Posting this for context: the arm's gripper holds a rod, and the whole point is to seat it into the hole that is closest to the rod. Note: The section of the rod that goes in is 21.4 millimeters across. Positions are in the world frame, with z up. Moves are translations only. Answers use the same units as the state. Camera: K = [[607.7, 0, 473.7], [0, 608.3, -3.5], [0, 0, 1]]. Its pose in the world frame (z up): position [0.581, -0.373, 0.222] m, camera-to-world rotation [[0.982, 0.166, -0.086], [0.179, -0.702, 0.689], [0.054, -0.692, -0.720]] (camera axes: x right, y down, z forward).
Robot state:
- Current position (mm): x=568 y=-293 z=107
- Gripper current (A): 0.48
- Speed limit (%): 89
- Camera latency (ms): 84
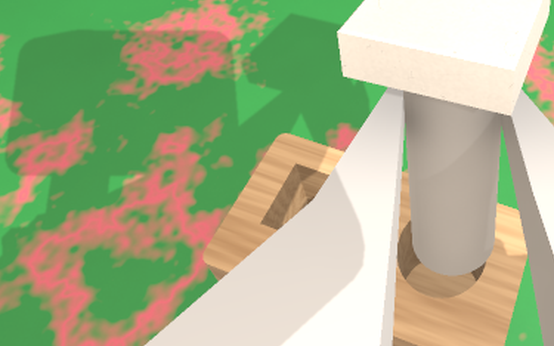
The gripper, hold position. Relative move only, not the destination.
x=0 y=0 z=0

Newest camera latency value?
84 ms
